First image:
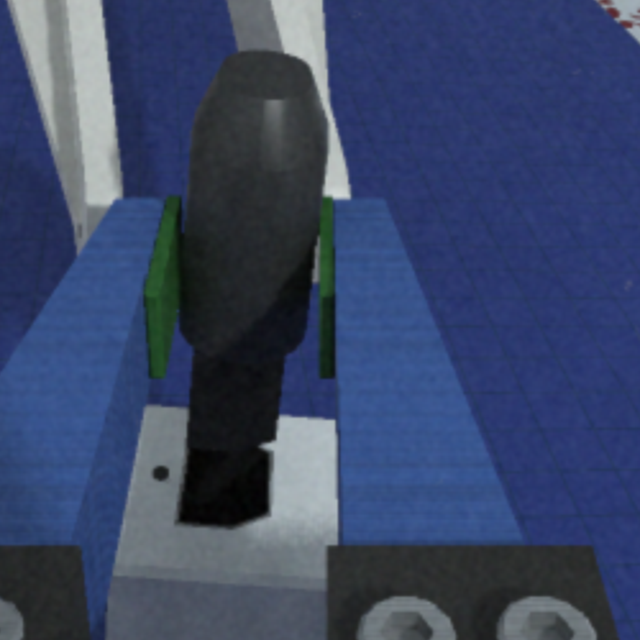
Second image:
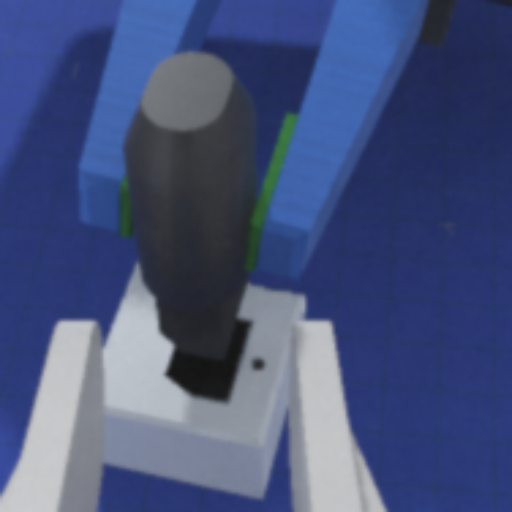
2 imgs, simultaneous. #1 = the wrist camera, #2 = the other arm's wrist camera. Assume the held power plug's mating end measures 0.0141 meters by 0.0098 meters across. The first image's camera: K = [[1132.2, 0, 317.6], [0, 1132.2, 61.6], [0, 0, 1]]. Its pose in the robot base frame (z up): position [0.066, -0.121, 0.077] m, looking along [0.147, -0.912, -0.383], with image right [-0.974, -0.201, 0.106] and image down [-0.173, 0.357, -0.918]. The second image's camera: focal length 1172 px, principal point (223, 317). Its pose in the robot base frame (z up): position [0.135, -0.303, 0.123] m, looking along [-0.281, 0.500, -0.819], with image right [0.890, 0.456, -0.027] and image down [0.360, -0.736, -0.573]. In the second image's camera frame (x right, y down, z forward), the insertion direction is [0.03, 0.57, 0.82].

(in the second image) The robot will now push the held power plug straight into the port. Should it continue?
Yes. It's lined up and straight, so guide it straight in.
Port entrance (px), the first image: (227, 479)
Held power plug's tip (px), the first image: (234, 409)
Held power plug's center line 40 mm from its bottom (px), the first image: (264, 92)
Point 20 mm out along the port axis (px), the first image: (240, 339)
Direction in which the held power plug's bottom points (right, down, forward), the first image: [-0.11, 0.92, 0.39]
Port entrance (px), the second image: (206, 354)
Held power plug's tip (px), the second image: (203, 313)
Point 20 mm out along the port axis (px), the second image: (200, 271)
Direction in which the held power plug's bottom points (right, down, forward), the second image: [0.03, 0.58, 0.82]
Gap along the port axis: 10.4 mm
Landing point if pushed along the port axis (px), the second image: (205, 354)
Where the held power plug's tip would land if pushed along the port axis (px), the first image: (227, 479)
